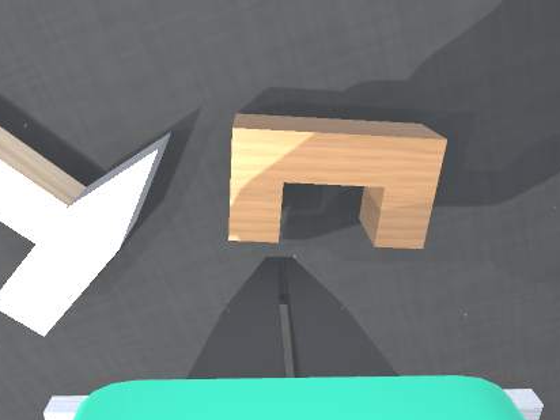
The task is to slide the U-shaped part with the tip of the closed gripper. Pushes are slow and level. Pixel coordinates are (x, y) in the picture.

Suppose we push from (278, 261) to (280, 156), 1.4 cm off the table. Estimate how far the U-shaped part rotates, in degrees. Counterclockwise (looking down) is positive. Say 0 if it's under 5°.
-34
